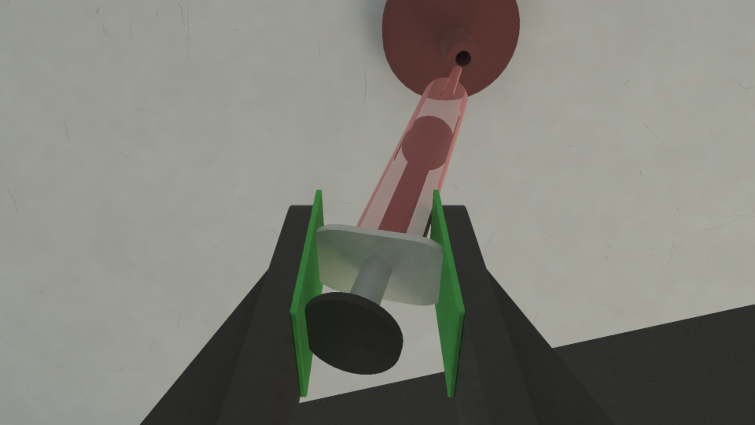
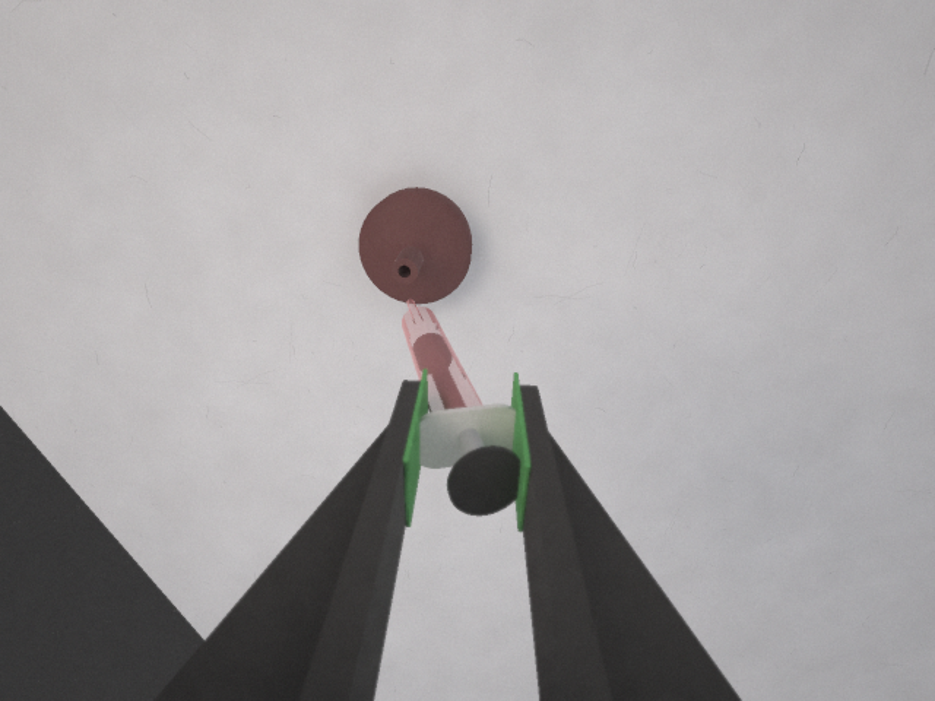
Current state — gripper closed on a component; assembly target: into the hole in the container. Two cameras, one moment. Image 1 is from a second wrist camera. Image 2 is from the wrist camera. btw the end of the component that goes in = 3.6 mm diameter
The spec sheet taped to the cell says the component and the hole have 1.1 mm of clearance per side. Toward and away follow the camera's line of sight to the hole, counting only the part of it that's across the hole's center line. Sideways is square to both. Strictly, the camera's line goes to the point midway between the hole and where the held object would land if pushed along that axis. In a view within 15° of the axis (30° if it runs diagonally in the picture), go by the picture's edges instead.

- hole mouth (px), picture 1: (463, 58)
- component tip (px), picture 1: (457, 69)
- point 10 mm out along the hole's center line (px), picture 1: (467, 66)
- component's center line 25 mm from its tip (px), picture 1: (444, 100)
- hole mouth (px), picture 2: (404, 271)
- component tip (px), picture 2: (410, 302)
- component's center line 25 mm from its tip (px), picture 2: (419, 323)
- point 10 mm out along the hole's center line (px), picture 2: (400, 278)
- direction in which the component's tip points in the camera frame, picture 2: [-0.24, -0.39, 0.89]
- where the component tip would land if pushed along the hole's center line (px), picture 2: (418, 281)
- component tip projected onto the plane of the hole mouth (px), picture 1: (446, 47)

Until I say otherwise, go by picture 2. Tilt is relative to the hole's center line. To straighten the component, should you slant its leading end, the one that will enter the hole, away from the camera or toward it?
toward

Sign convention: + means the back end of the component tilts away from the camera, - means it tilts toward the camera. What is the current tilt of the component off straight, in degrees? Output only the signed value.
-9

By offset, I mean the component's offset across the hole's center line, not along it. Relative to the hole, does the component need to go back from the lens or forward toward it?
Forward toward the lens, 1.2 mm.

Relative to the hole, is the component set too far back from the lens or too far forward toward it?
Too far back from the lens, 1.2 mm.

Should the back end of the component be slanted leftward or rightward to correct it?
It should be slanted leftward.

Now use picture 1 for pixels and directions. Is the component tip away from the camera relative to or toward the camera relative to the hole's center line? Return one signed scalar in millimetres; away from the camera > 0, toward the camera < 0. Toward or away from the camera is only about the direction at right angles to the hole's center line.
-6.8

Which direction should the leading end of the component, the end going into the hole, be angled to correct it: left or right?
left

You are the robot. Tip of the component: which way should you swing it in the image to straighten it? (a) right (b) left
b
